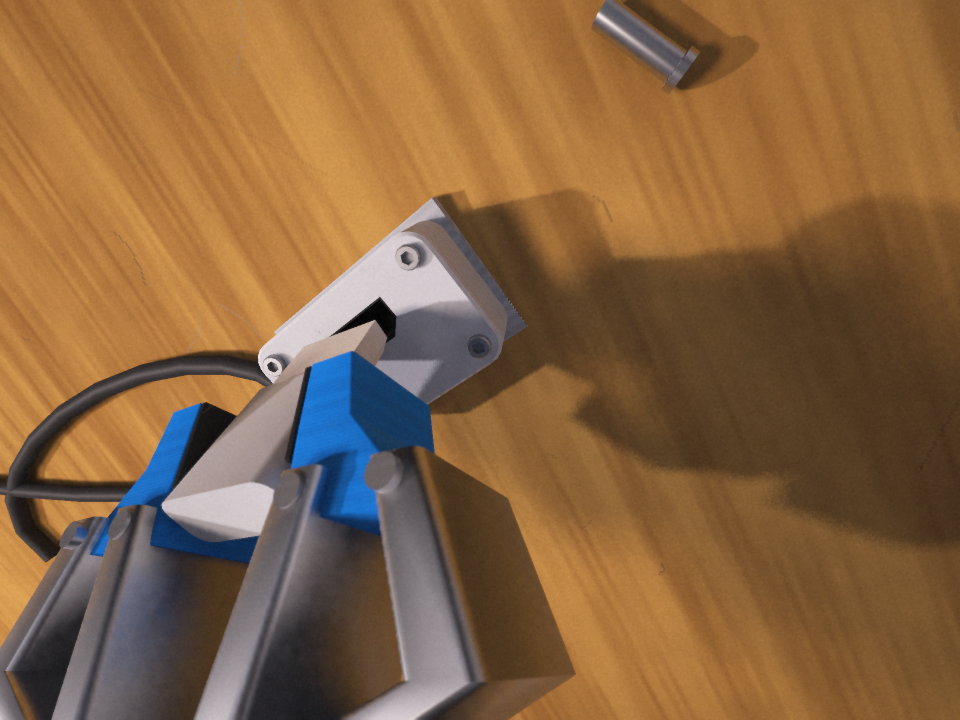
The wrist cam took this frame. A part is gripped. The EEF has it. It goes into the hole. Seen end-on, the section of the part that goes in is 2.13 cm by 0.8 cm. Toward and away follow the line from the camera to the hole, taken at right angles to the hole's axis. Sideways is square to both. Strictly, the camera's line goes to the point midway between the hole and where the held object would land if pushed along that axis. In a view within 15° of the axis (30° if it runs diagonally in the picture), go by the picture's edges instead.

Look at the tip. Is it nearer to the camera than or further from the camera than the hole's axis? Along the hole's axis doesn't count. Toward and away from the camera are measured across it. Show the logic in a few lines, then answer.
Tip at (348, 346), hole at (359, 338)
Gap along the axis ≈ 4.8 mm
Pushed straight in, it lands at (356, 339)
Its miss has a component of 2.6 px further from the camera
Scale that way ≈ 3.61 px/mm
Offset = 2.6 / 3.61 = 0.7 mm
=> Further
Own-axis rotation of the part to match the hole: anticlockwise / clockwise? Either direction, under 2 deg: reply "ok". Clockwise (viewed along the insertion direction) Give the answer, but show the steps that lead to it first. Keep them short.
Across its tip, its midline runs from (338, 333) to (358, 360)
Matched to the hole, that would run from (335, 334) to (361, 358)
So it's rolled about 13° clockwise
=> Anticlockwise
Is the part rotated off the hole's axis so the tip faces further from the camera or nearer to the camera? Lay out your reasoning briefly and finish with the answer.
Tip at (348, 346)
30 mm back along its center line: (282, 440)
If it were straight, that would be at (283, 412)
The difference has a component of 25.3 px further from the camera
At about 4.39 px/mm, that's 25.3 / 4.39 = 5.8 mm
Its tail end leans asin(5.8 / 30) = 11° that way, so its tip points nearer to the camera
=> Nearer
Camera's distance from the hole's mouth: 11.5 cm
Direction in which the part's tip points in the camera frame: [0.19, -0.59, 0.78]
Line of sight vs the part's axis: 43 deg
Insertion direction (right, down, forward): [0.13, -0.41, 0.90]
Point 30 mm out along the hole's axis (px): (300, 398)
